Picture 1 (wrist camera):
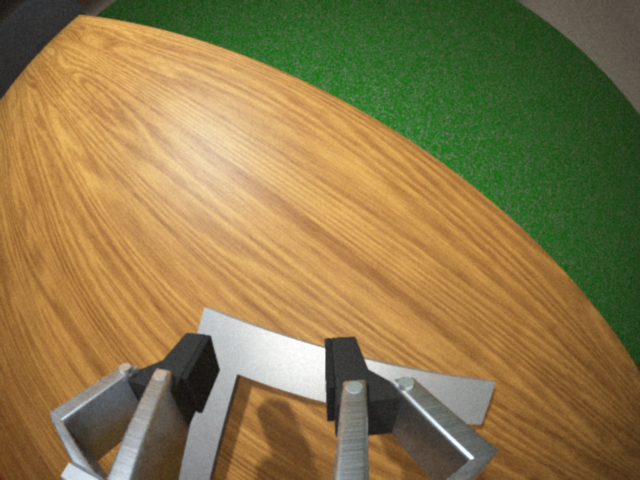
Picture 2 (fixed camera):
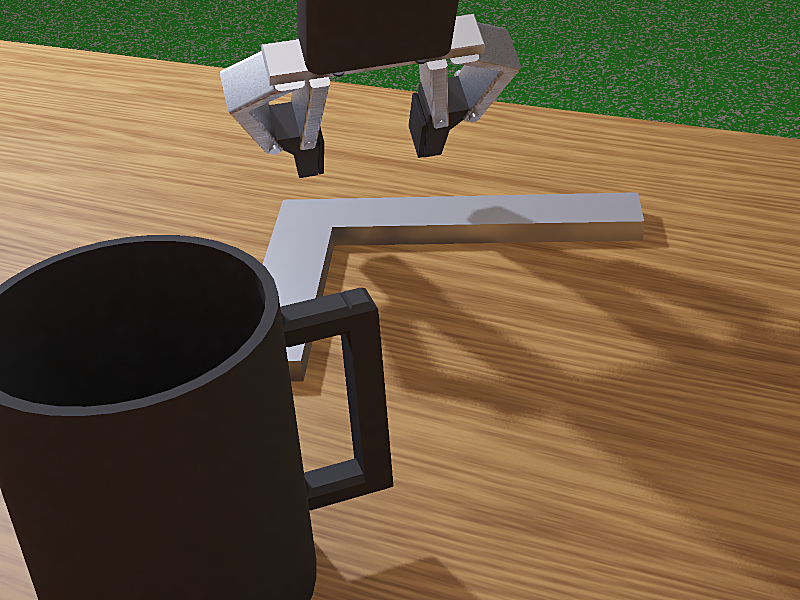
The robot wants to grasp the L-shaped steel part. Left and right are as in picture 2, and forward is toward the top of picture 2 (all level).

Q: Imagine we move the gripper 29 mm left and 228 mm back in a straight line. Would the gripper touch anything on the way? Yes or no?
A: Yes
